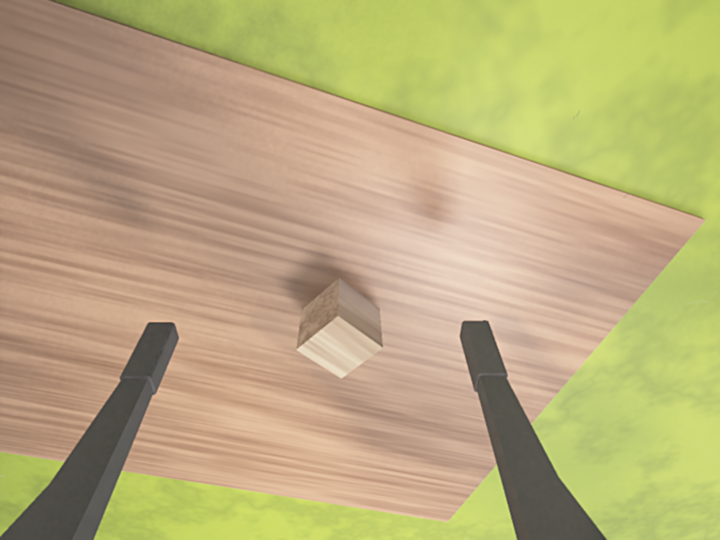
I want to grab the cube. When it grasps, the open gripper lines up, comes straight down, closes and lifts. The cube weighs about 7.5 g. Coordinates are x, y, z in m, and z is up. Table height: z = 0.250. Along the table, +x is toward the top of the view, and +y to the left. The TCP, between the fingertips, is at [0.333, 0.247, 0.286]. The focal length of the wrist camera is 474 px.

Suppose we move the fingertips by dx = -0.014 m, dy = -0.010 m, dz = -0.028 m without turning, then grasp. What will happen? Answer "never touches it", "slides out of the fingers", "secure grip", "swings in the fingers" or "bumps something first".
slides out of the fingers

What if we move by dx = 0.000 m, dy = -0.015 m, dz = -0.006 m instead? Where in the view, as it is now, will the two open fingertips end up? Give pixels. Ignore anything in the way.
[227, 318] and [500, 316]

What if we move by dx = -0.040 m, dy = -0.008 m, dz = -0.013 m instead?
[229, 382] and [461, 380]

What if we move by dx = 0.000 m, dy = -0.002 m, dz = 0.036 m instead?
[143, 422] and [491, 418]

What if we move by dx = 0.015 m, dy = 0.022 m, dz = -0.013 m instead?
[110, 270] and [391, 269]

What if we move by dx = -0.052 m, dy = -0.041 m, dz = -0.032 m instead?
[317, 367] and [523, 365]

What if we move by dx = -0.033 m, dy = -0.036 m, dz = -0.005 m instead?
[297, 385] and [541, 383]
